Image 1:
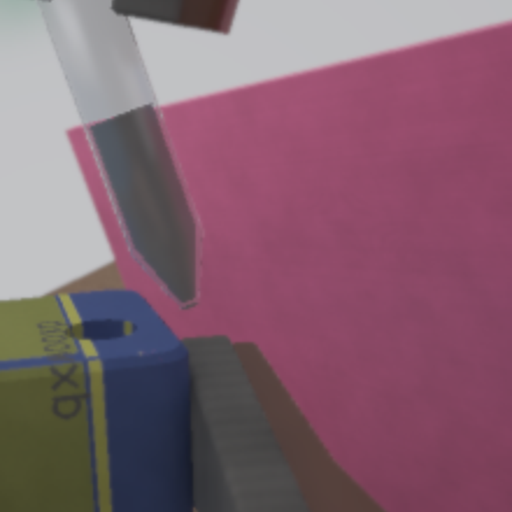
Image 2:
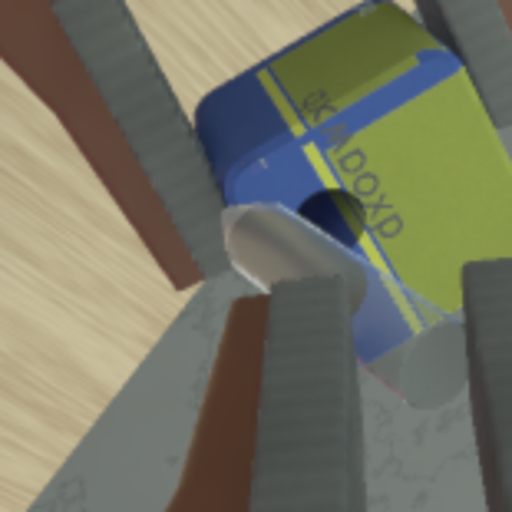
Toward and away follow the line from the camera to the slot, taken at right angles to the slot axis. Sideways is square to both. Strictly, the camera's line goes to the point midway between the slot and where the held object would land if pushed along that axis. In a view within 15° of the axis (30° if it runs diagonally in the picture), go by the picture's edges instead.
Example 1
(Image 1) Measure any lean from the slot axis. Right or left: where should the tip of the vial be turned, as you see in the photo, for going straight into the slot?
left
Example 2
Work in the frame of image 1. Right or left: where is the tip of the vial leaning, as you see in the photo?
right
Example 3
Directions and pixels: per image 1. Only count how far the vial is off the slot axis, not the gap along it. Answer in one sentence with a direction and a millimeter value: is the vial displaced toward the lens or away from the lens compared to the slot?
It is displaced 8 mm toward the lens.
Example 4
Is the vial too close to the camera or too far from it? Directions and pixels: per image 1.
Too close
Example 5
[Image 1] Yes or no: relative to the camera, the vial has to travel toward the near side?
No
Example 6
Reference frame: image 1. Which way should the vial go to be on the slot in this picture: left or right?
left
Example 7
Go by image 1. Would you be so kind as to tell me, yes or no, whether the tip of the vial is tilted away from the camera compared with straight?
No
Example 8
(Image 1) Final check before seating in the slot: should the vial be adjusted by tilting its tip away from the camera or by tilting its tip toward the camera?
It should be adjusted by tilting its tip 4° away from the camera.
